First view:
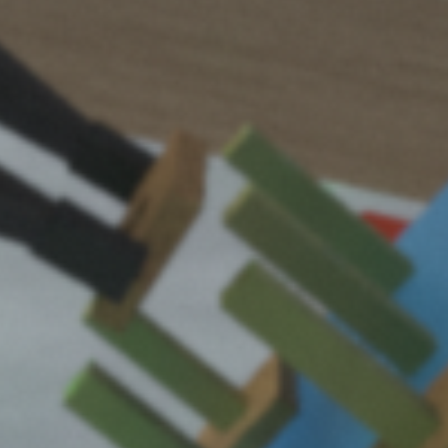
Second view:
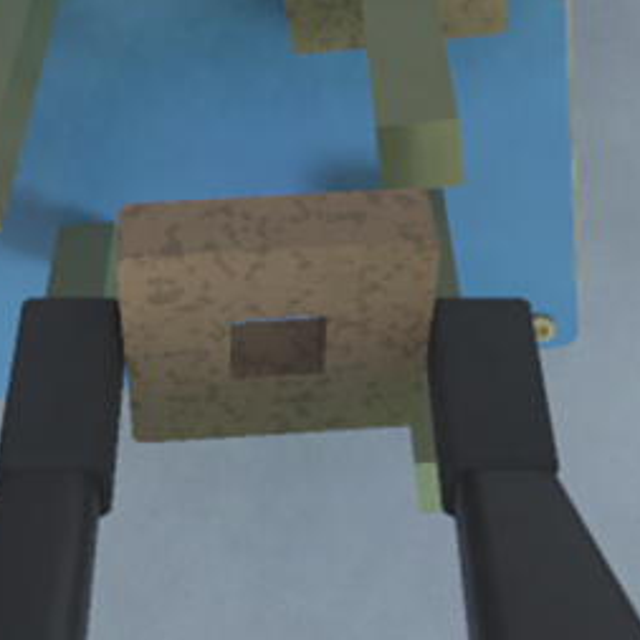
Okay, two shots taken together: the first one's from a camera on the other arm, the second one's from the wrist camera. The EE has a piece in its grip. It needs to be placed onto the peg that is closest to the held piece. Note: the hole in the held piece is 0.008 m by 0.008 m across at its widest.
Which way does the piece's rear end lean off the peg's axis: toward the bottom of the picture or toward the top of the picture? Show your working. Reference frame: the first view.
Leading end at (166,237)
10 mm back along its center line: (110,207)
If it were straight, that would be at (117,197)
The difference has a component of 11.8 px toward the bottom of the picture
At about 6.43 px/mm, that's 11.8 / 6.43 = 1.8 mm
Its rear end leans asin(1.8 / 10) = 10° that way, so its leading end points toward the top of the picture
So: Down
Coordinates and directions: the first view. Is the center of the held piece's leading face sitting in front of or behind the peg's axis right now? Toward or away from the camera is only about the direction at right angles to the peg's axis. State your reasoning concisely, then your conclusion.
The first view: leading end at (166,237), peg at (236,281)
The second view: leading end at (272,291), peg at (420,156)
Let g be the gap along the axis, d the offset away from the first view's camera, and s the offset downward in the first view
s ≈ 1.5 mm
In the first view it looks 12.8 mm out along the axis: 0.98 g + 0.21 d = 12.8
In the second view it looks -14.3 mm across the axis (right is positive): -0.98 d + 0.21 s = -14.3
Solving: g = 9.9 mm, d = 14.9 mm
So: Behind
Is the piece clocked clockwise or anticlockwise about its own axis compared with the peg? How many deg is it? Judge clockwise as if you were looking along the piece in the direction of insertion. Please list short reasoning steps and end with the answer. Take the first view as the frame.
Across its leading end, its midline runs from (126,299) to (207,173)
Matched to the peg, that would run from (126,304) to (207,170)
So it's rolled about 7° clockwise
So: Clockwise, 7 deg
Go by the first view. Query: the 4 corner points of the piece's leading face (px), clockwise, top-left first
(210,142), (205,208), (120,337), (132,264)
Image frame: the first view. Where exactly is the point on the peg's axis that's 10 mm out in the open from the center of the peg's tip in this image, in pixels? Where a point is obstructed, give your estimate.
(185,240)
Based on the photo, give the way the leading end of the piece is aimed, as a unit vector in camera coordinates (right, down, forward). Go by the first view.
[0.86, 0.47, 0.19]
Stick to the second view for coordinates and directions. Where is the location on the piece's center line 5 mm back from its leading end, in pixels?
(277,340)
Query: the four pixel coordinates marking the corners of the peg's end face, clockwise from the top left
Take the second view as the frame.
(374,127), (459,118), (464,185), (382,193)
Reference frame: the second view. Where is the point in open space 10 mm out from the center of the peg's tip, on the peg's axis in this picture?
(431,230)
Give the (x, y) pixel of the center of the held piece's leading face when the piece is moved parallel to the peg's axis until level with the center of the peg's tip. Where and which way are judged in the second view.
(272,216)
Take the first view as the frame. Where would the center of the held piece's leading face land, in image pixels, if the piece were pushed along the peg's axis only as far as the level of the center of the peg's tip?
(214,277)
